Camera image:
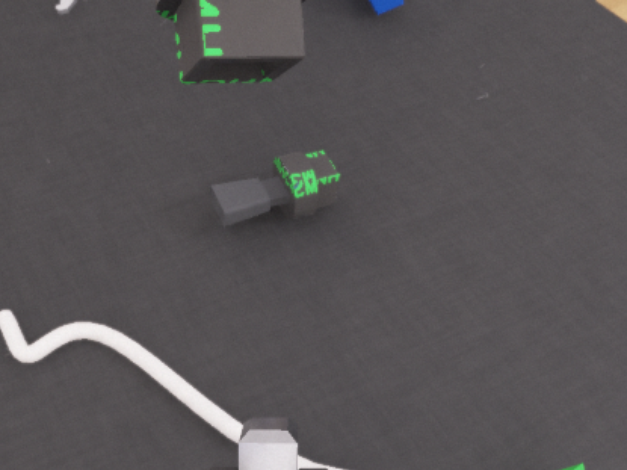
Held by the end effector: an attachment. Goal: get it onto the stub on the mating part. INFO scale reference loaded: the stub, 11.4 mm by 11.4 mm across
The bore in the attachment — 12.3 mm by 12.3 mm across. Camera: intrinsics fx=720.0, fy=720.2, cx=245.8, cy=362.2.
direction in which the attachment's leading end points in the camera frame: [0.08, 0.98, 0.17]
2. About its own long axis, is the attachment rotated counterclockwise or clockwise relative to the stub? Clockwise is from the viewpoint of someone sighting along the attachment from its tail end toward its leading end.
counterclockwise
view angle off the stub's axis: 71 degrees
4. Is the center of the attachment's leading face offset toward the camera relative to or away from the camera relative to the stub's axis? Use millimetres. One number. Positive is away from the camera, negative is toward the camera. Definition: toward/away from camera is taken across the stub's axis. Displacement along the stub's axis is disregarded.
-5
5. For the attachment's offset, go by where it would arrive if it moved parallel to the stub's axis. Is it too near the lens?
Yes
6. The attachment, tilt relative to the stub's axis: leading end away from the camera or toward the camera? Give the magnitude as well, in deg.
toward, 5 degrees
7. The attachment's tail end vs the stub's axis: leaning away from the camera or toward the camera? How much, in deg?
away, 5 degrees
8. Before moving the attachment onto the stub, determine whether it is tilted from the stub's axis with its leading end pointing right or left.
right
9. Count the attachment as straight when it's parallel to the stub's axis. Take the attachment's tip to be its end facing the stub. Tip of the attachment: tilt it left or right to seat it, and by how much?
Left by 4°
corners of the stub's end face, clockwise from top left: (252, 417), (288, 418), (287, 430), (249, 429)
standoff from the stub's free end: 65 mm
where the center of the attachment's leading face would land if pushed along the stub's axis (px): (243, 433)
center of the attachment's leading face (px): (240, 71)
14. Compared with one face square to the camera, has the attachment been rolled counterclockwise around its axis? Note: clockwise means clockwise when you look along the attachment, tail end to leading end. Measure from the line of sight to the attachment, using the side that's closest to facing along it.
yes
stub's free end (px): (269, 423)
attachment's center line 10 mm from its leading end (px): (235, 9)
